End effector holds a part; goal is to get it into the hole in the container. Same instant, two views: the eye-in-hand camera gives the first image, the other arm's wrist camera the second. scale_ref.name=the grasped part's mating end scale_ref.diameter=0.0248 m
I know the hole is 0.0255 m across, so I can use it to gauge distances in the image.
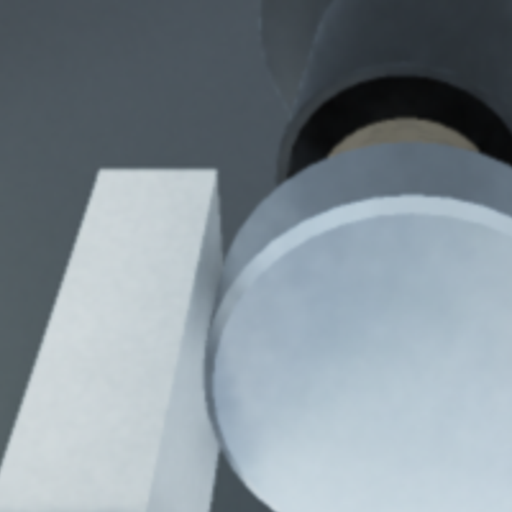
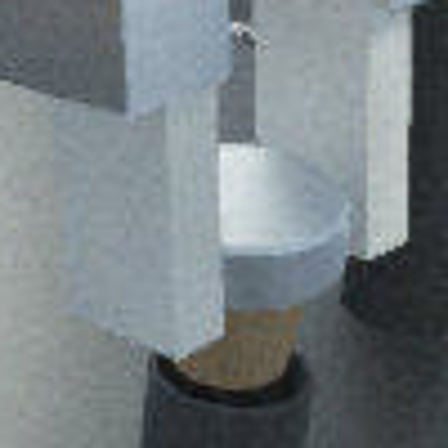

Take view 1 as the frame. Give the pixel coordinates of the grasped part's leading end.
(405, 203)

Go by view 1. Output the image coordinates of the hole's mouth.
(406, 185)

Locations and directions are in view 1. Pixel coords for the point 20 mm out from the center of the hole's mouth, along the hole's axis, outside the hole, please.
(391, 296)

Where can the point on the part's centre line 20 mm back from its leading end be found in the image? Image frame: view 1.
(408, 314)

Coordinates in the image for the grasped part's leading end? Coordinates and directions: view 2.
(229, 355)

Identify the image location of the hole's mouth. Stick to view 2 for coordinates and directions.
(232, 367)

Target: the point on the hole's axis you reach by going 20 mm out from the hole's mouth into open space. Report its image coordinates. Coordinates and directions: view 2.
(246, 260)

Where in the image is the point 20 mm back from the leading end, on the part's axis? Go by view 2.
(237, 251)

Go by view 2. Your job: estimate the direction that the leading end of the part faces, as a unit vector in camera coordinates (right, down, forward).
[-0.06, 0.85, 0.52]

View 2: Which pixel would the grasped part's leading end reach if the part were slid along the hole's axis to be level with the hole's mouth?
(228, 365)

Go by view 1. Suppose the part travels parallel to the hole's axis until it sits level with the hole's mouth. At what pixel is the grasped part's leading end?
(406, 194)

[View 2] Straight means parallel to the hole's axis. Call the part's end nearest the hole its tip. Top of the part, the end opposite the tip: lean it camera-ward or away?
Away

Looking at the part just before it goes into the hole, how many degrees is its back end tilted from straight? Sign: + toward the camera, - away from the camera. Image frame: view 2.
+5°

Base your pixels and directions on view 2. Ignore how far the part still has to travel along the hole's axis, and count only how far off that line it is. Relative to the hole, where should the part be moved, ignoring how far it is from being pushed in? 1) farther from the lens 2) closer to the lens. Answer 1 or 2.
2

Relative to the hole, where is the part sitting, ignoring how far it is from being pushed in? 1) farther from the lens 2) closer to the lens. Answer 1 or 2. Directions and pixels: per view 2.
1

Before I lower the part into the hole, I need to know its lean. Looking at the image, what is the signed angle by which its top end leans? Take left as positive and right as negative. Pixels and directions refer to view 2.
2°

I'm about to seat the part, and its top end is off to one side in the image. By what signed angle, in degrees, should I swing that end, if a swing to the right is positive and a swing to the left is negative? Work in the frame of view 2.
2°

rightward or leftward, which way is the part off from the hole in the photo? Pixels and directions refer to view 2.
leftward

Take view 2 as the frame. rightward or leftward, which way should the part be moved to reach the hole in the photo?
rightward
